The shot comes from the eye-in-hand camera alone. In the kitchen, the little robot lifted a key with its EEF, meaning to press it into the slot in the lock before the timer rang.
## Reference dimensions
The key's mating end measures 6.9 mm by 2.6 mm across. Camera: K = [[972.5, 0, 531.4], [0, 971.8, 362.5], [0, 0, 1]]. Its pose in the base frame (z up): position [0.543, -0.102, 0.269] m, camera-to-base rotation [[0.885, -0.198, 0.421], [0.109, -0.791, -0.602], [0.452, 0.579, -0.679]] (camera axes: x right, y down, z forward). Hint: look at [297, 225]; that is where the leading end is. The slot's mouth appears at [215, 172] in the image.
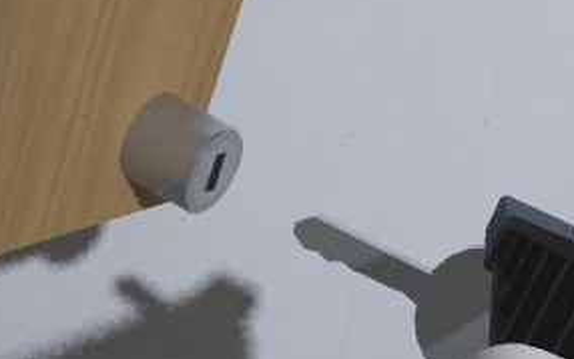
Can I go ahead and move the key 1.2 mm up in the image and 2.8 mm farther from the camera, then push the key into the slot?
Not yet. Swing the key's rear end 2° down in the image, pivoting on its leading end. Then make that move, and guide it straight in.
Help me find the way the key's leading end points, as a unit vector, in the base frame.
[-0.67, 0.21, -0.71]
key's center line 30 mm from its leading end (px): [446, 300]
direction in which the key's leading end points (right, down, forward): [-0.89, -0.45, 0.07]
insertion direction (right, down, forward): [-0.87, -0.49, 0.05]
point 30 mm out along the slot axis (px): [357, 251]
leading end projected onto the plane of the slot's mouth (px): [206, 174]
